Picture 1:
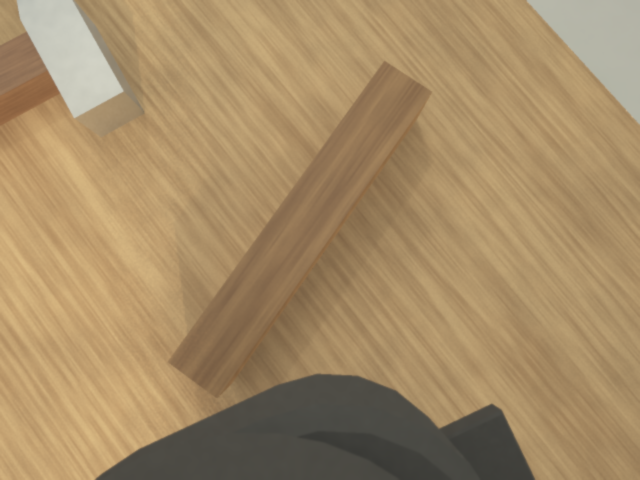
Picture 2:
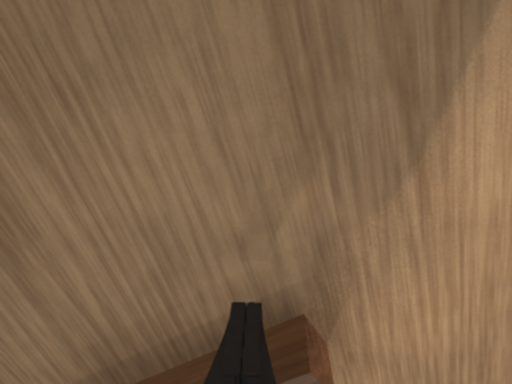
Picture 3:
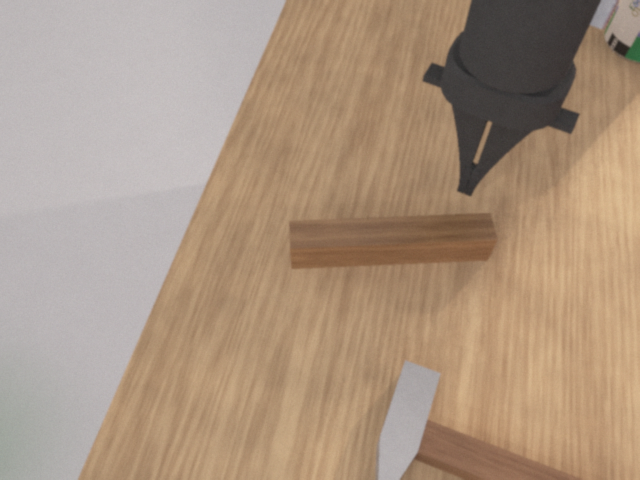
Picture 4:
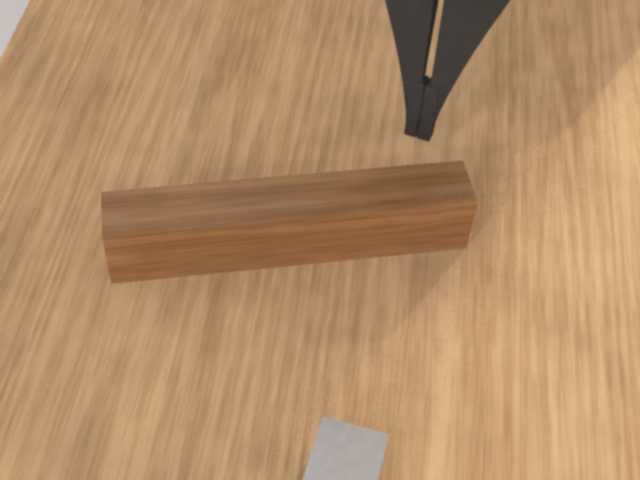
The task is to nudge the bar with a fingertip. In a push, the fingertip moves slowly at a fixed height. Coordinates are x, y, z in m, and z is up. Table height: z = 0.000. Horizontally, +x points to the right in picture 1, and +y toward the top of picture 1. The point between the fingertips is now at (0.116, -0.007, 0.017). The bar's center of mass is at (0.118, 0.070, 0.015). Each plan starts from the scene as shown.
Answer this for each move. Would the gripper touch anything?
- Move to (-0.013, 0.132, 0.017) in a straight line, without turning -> Yes.
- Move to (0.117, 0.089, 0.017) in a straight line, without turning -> Yes.
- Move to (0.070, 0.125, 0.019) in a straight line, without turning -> Yes.
